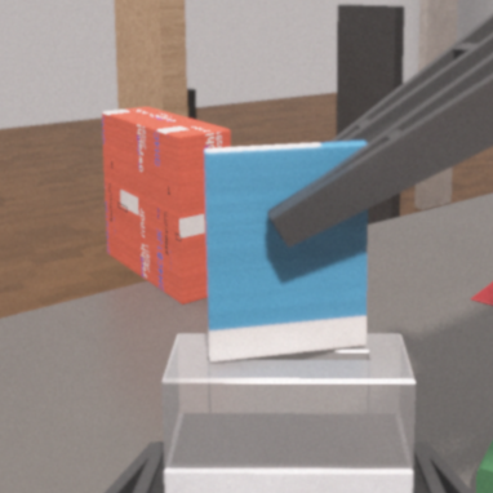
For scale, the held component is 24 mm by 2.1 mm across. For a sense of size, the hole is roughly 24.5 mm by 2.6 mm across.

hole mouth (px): [288, 355]
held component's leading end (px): [288, 350]
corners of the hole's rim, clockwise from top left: [209, 350], [368, 350], [370, 359], [207, 359]
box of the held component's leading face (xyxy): [209, 339, 366, 362]
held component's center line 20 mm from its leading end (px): [287, 225]
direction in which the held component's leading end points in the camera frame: [0.01, 0.98, 0.18]
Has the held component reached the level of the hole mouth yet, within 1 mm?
yes
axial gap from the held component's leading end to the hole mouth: 0.1 cm
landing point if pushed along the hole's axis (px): [288, 354]
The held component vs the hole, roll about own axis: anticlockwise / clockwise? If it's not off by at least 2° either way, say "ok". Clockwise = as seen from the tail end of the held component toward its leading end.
anticlockwise
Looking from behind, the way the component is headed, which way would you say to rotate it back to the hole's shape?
Clockwise.
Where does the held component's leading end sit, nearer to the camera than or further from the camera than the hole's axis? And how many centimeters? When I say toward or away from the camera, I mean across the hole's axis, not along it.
0.0 cm
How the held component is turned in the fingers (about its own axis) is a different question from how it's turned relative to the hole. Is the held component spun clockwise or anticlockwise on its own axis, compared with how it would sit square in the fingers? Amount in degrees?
1.5° clockwise
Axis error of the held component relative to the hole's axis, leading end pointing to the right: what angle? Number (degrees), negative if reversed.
0.2
